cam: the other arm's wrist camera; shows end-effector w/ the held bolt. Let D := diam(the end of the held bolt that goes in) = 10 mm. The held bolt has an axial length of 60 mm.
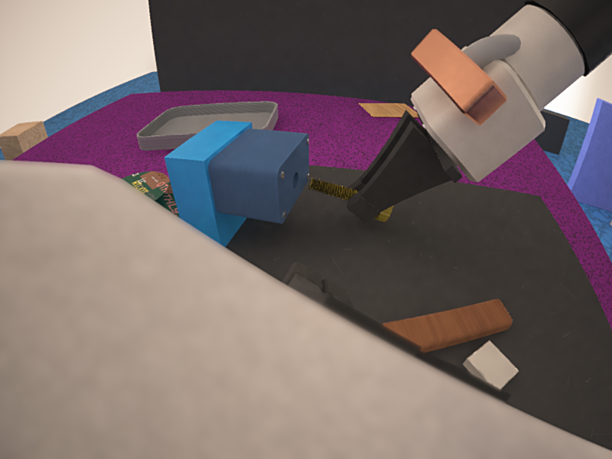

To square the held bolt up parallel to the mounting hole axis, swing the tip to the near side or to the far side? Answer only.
Far side
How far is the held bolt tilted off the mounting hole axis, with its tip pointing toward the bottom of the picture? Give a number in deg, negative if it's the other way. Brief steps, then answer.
Tip at (310, 183)
30 mm back along its center line: (349, 194)
If it were straight, that would be at (351, 189)
The difference has a component of 5.3 px toward the bottom of the picture
At about 1.4 px/mm, that's 5.3 / 1.4 = 3.8 mm
Its rear end leans asin(3.8 / 30) = 7° that way, so its tip points toward the top of the picture
So: -7
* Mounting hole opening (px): (295, 180)
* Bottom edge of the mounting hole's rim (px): (294, 188)
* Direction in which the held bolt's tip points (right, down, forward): [-0.96, -0.26, -0.06]
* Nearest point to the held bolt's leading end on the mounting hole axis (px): (301, 181)
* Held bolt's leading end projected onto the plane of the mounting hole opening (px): (304, 182)
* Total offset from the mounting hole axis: 22.9 mm
